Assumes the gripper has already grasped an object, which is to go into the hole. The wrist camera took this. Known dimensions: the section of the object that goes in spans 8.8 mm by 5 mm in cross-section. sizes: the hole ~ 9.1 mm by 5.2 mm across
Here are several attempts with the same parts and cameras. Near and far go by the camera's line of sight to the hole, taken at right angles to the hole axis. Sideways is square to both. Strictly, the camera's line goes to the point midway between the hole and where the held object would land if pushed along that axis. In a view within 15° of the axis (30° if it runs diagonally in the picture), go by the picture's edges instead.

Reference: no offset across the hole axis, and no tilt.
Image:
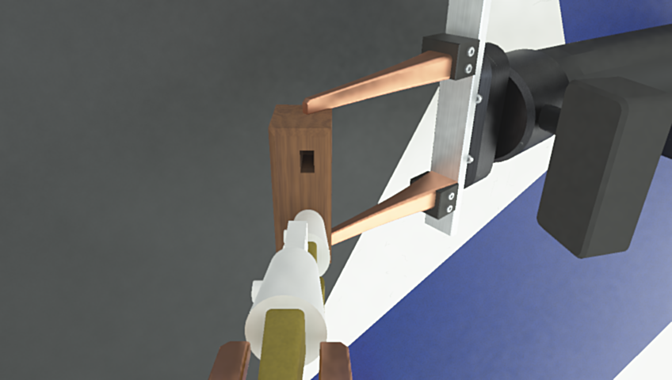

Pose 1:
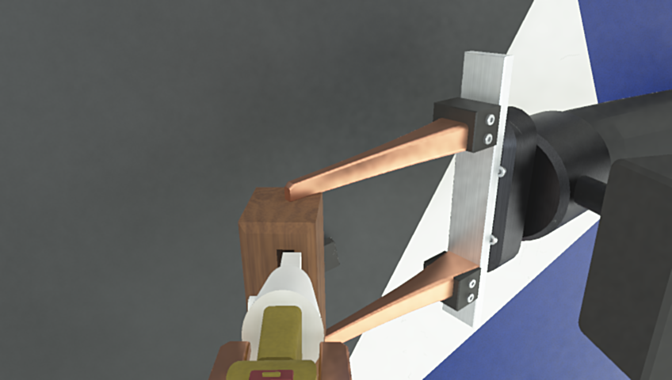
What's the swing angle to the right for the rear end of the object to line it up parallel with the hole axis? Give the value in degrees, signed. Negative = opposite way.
-2
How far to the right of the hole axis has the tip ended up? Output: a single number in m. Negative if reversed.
0.0020
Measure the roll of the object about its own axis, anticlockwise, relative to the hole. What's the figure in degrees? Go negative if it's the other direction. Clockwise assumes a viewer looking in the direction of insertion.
-1
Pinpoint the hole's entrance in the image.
(286, 263)

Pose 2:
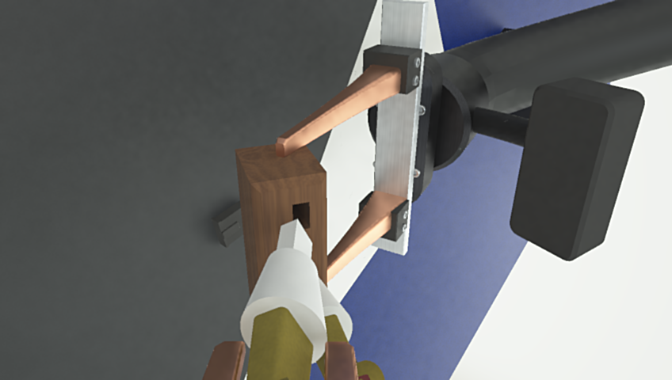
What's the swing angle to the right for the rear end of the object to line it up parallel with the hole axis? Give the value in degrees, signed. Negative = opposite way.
18
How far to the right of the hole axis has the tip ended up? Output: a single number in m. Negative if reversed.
-0.0034
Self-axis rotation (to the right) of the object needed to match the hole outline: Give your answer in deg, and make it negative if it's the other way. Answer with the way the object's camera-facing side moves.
26
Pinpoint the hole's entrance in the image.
(301, 216)

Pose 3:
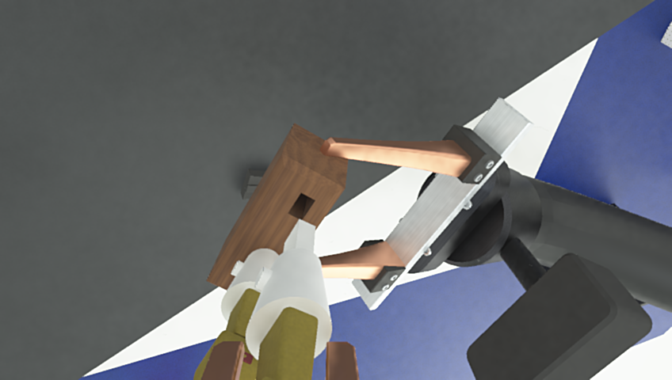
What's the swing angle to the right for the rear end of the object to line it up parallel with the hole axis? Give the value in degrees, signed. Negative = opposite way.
-4
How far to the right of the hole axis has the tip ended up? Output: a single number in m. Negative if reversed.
0.0015
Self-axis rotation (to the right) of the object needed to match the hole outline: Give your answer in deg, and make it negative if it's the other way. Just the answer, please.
1
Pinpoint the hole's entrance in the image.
(301, 206)

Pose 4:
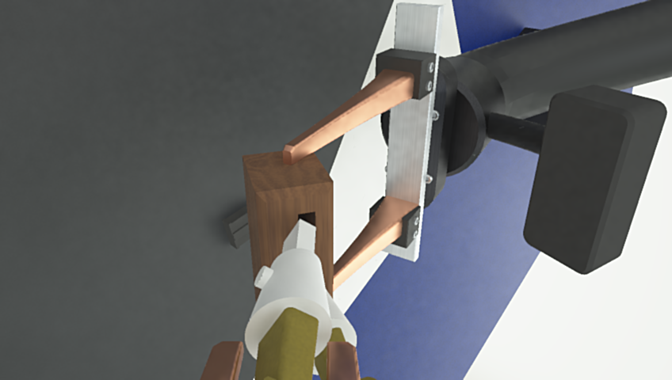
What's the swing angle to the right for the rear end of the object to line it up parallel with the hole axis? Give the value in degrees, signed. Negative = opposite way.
17
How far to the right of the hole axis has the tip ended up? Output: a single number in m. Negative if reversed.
-0.0027
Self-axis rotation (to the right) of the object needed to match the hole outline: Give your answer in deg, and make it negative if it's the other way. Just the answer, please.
-32
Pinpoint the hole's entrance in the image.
(307, 226)

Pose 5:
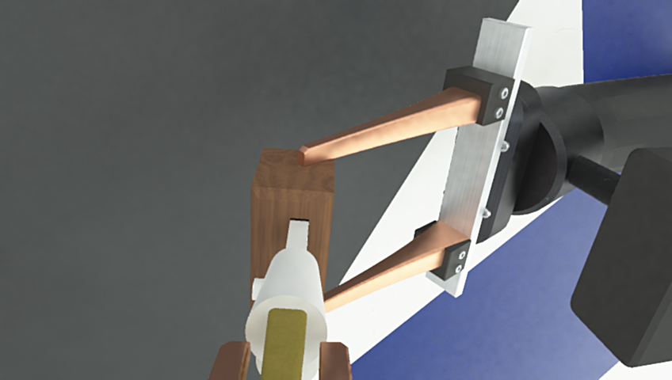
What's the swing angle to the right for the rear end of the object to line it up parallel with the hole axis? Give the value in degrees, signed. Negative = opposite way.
0
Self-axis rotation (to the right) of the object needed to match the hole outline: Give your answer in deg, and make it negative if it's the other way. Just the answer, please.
0
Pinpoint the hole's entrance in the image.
(298, 232)

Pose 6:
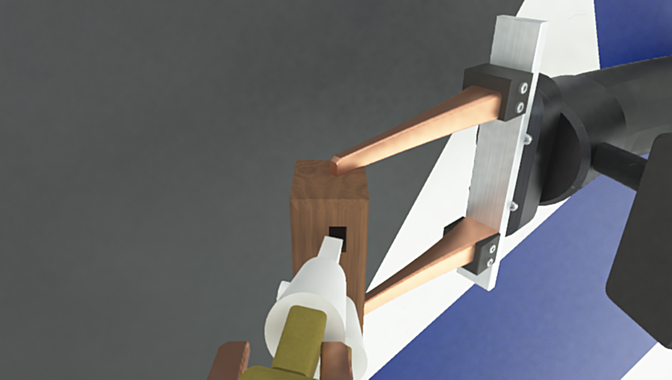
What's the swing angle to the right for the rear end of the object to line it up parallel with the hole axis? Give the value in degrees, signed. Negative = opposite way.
8
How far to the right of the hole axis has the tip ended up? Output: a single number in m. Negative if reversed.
-0.0017
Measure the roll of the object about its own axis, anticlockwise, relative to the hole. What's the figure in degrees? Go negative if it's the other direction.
-8
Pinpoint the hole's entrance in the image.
(337, 239)

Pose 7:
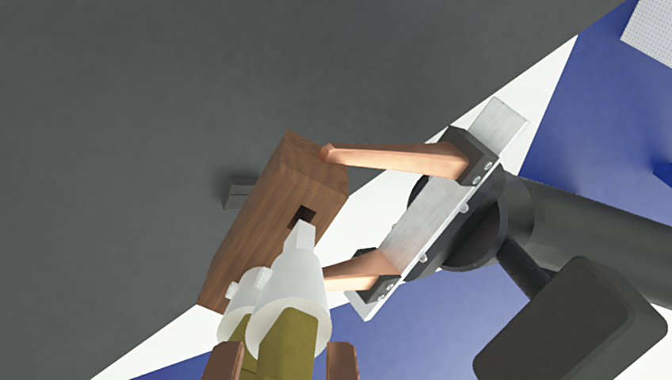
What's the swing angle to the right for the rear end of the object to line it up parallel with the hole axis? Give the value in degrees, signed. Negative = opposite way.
0
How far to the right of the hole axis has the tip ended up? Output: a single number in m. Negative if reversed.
0.0000
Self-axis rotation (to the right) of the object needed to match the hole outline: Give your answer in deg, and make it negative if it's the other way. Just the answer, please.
0
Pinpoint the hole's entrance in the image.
(301, 220)
